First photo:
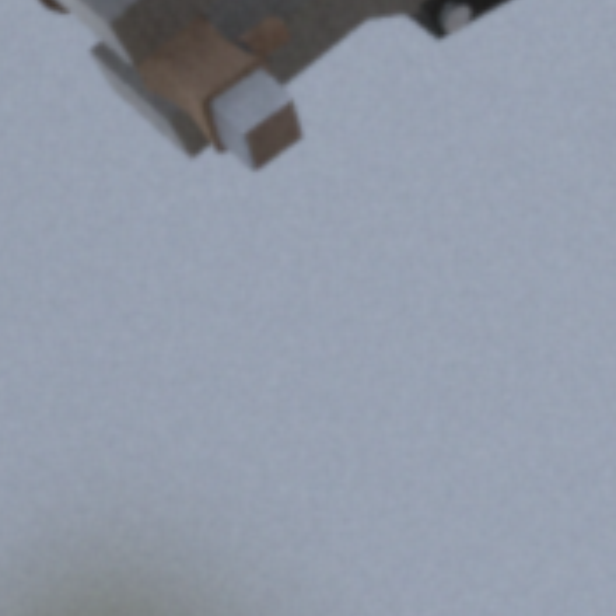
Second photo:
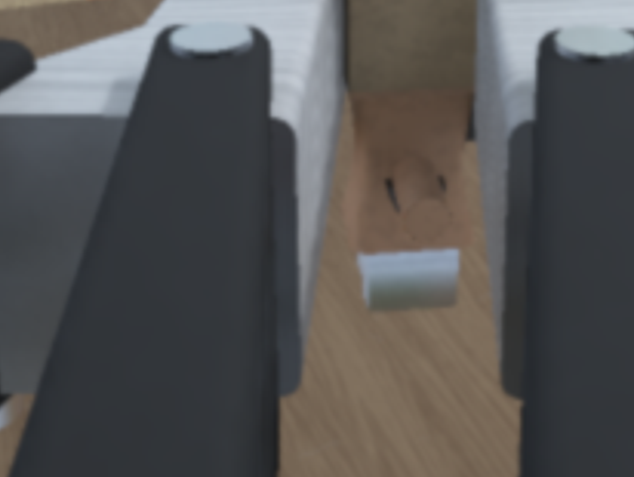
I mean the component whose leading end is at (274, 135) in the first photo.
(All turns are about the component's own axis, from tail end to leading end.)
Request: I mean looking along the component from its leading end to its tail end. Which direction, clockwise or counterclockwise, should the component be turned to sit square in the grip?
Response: counterclockwise
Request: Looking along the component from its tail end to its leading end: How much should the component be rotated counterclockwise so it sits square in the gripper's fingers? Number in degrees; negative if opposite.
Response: -9
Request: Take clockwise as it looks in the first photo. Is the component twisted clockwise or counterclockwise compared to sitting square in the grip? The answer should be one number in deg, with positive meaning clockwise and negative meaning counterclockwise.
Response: 9
